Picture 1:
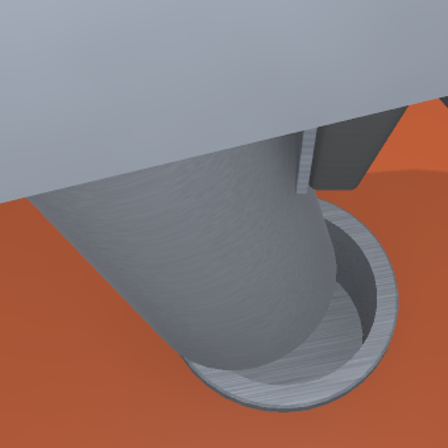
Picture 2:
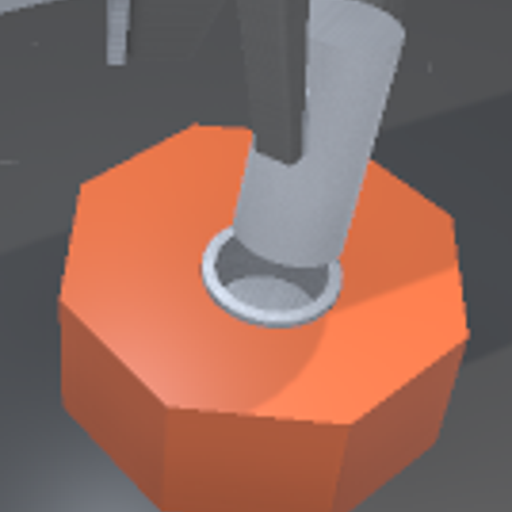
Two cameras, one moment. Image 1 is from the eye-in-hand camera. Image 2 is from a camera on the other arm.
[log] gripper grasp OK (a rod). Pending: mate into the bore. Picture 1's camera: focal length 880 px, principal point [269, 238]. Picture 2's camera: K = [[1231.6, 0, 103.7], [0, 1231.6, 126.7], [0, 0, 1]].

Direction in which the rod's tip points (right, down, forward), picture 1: [0.20, 0.42, 0.89]
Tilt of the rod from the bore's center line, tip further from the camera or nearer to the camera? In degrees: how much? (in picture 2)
Nearer, 11 degrees
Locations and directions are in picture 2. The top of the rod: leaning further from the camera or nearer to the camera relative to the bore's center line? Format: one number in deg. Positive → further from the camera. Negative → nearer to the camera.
+11
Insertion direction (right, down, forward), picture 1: [-0.02, 0.44, 0.90]
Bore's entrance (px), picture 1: [282, 292]
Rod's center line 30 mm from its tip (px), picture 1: [180, 177]
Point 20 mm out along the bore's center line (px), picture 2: [279, 212]
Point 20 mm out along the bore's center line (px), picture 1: [287, 235]
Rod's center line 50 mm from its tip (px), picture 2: [332, 61]
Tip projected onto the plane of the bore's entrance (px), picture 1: [239, 294]
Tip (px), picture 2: [288, 233]
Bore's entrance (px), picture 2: [272, 268]
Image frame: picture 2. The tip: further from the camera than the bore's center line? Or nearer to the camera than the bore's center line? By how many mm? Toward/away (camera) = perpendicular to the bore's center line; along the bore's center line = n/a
Further, 6 mm
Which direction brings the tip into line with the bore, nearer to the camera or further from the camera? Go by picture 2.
Nearer
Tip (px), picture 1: [239, 275]
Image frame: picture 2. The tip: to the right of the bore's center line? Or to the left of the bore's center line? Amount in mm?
Right, 3 mm
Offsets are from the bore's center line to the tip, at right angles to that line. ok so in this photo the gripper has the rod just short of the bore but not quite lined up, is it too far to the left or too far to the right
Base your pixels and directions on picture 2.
too far to the right
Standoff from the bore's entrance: 7 mm
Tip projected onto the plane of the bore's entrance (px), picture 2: [285, 253]
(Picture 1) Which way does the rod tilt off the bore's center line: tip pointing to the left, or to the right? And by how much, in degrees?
Right, 12 degrees
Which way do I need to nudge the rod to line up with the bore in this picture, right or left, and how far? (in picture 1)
Right, 7 mm
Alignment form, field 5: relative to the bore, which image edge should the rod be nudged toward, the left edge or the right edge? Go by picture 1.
Right edge
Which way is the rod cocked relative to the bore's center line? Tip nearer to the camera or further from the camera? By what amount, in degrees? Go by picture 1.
Further, 1 degree
